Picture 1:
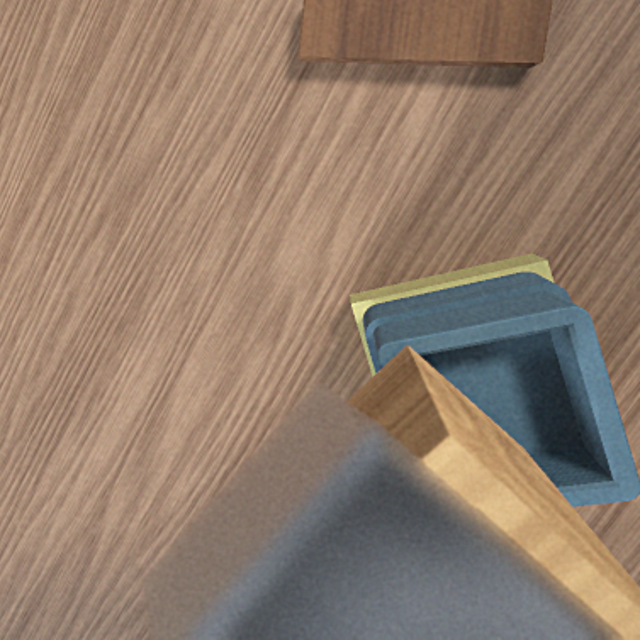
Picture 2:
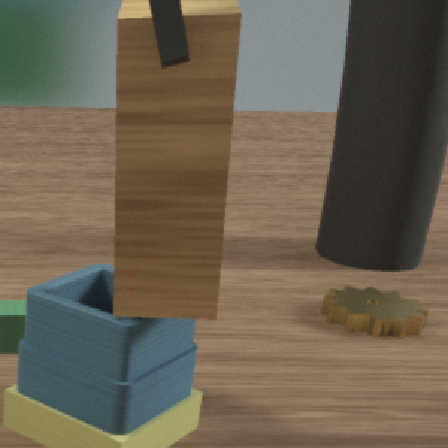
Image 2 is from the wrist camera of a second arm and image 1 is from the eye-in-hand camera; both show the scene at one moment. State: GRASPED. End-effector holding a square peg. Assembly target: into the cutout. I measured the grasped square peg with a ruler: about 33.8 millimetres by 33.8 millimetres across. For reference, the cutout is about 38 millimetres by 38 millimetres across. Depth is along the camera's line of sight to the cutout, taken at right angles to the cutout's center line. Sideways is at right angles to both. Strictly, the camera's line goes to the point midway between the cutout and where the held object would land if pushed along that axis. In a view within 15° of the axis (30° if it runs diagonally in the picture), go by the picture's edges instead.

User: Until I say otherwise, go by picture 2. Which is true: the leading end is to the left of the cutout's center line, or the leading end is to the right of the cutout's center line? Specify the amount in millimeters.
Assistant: Right, 18.4 mm

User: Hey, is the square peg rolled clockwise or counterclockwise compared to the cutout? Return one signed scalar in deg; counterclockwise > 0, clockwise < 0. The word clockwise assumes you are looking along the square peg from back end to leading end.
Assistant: 32

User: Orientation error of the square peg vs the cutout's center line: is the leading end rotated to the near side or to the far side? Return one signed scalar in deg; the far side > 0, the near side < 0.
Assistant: 7

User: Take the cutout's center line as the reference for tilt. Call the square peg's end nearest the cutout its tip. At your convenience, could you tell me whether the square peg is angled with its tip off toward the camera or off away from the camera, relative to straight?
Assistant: Away

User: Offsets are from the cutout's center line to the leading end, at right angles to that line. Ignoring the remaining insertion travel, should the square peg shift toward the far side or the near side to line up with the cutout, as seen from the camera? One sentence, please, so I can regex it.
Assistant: It should shift toward the far side.

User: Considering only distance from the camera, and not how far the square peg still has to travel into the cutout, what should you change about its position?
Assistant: Move it farther from the camera

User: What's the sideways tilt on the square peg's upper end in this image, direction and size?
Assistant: Left, 4°

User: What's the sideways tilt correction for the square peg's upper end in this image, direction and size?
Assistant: Right, 4°
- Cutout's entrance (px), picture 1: (503, 419)
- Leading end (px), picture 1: (412, 440)
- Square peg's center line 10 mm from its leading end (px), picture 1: (414, 451)
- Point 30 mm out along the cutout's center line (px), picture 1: (538, 471)
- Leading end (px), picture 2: (165, 294)
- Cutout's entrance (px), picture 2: (113, 290)
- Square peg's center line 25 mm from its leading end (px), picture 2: (168, 229)
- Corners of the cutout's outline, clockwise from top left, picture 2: (41, 289), (102, 267), (185, 291), (126, 318)
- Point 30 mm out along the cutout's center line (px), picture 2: (121, 212)
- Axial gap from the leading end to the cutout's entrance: 4.4 mm
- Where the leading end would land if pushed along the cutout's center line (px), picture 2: (163, 306)
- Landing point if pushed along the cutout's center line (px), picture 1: (410, 433)

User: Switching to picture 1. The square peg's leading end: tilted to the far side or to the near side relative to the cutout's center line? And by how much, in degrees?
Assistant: Far side, 8 degrees

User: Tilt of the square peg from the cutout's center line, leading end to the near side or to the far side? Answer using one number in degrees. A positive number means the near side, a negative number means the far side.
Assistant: -8
